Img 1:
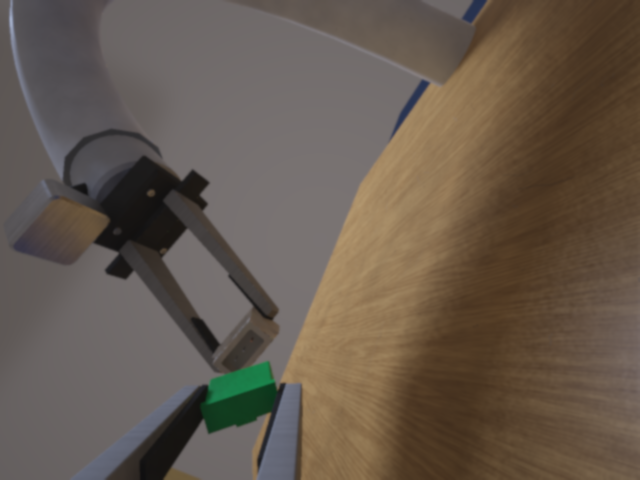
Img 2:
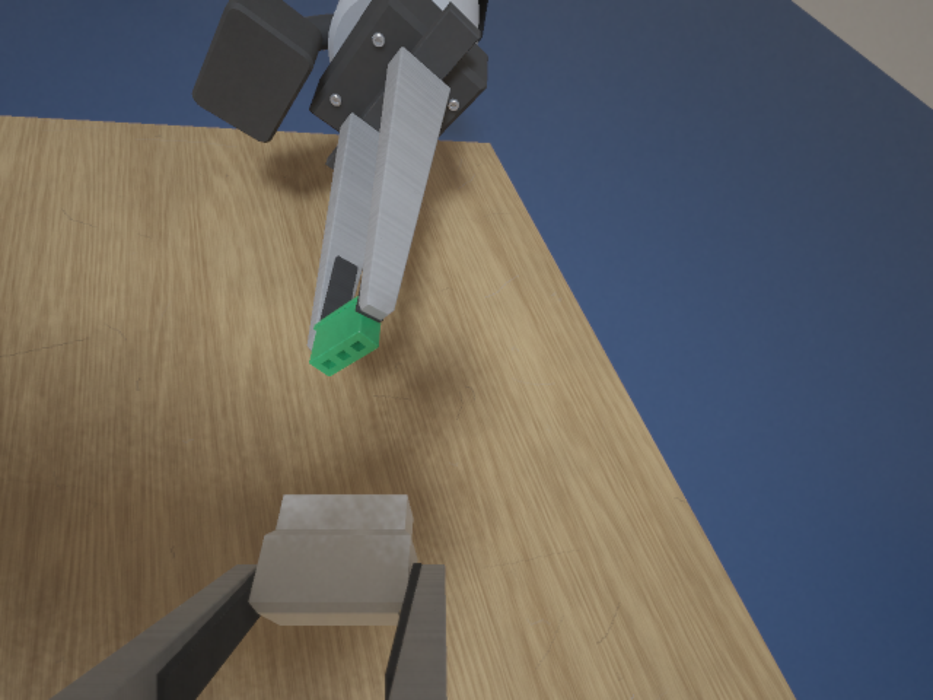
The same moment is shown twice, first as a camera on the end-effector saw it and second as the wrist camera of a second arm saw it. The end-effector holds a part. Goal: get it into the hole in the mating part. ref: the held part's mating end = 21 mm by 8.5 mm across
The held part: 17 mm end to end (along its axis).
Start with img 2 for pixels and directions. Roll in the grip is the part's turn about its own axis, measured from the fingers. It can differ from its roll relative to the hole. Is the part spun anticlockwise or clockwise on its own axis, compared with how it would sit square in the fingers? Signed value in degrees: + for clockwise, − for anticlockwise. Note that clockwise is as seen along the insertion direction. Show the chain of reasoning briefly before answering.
Across its leading end, its midline runs from [332, 347] to [353, 363]
Square in the fingers, that would run from [330, 349] to [355, 361]
So it's rolled about 12° anticlockwise
Answer: -12
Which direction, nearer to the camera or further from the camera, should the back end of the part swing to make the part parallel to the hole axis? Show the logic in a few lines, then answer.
Leading end at [343, 355]
10 mm back along its center line: [347, 332]
If it were straight, that would be at [348, 329]
The difference has a component of 2.6 px further from the camera
At about 2.03 px/mm, that's 2.6 / 2.03 = 1.3 mm
Its back end leans asin(1.3 / 10) = 7° that way, so its leading end points nearer to the camera
Answer: nearer
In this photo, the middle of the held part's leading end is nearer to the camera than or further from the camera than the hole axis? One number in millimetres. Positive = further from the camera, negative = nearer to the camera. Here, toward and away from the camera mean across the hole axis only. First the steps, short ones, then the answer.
Img 2: leading end at [343, 355], hole at [352, 505]
Img 1: leading end at [242, 380], hole at [242, 352]
Let g be the gap along the axis, d the offset away from img 2's camera, and s the offset to the right in img 2
s ≈ -8.4 mm
In img 2 it looks 41.4 mm out along the axis: 0.94 g - 0.33 d - 0.01 s = 41.4
In img 1 it looks 3.6 mm across the axis (right is positive): 1.0 d - 0.07 s = 3.6
Solving: g = 45.0 mm, d = 3.0 mm
Answer: 3.0
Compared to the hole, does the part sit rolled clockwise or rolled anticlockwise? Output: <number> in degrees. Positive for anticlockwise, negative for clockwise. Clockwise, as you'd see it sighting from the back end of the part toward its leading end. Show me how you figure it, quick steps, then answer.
Across its leading end, its midline runs from [332, 347] to [353, 363]
Matched to the hole, that would run from [340, 345] to [345, 365]
So it's rolled about 36° clockwise
Answer: -36
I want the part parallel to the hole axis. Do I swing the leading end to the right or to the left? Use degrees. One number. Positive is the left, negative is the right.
1
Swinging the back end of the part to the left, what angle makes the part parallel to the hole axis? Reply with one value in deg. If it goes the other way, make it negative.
-1
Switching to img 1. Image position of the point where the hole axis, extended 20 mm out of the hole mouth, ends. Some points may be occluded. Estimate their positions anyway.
[236, 369]
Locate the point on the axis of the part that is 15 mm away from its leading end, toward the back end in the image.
[242, 403]
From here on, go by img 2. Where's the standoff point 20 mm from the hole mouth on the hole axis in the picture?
[362, 430]
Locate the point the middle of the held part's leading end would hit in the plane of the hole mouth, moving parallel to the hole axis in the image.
[314, 506]
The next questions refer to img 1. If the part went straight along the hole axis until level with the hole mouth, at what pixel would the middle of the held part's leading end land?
[256, 338]
